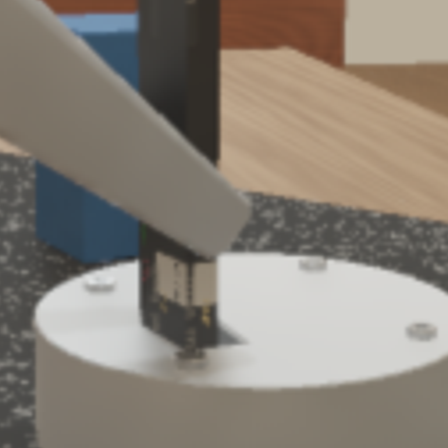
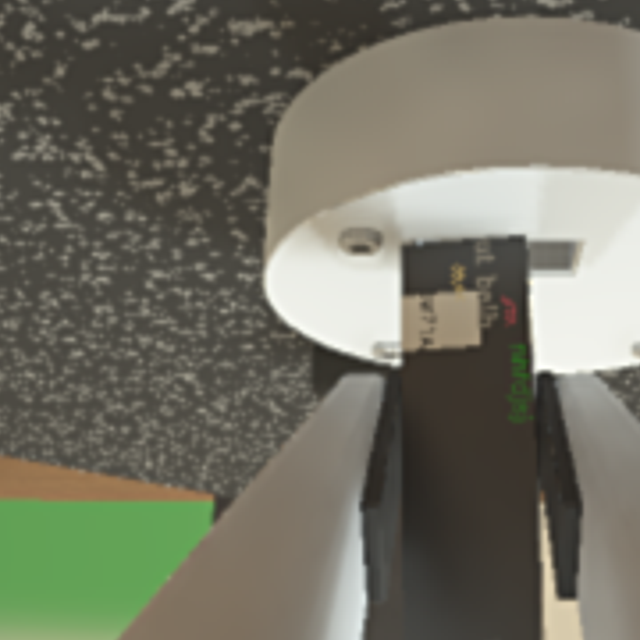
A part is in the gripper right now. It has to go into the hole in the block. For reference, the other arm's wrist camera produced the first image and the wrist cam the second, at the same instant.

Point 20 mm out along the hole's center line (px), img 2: (500, 400)
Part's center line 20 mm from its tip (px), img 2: (470, 393)
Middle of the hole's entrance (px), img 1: (193, 327)
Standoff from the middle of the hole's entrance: 0 mm
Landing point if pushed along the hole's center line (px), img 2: (465, 245)
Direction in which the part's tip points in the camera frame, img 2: [-0.01, -0.98, 0.18]
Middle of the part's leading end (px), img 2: (465, 248)
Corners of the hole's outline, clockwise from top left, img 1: (142, 313), (199, 307), (246, 342), (186, 350)
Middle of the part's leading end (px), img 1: (178, 335)
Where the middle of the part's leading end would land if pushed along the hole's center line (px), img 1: (178, 337)
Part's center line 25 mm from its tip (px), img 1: (178, 192)
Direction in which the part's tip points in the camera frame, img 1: [-0.06, 0.96, 0.28]

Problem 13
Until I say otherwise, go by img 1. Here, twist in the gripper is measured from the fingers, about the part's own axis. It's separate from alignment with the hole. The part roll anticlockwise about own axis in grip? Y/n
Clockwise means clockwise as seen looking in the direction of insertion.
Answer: Yes

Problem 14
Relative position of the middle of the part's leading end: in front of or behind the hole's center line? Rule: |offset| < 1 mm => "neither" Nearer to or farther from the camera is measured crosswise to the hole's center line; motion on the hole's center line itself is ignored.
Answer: In front

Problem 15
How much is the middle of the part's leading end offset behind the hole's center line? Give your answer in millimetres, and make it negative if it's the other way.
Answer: -6
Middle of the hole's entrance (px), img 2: (497, 258)

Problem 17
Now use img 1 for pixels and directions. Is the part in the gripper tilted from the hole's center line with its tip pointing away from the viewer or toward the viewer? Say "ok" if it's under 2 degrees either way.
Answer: ok

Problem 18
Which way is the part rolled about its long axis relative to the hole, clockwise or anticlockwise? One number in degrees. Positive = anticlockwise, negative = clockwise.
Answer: 7.6
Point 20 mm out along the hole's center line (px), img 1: (194, 216)

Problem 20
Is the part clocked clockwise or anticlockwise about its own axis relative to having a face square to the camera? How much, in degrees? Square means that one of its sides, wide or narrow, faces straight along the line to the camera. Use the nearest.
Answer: 28.8 degrees anticlockwise
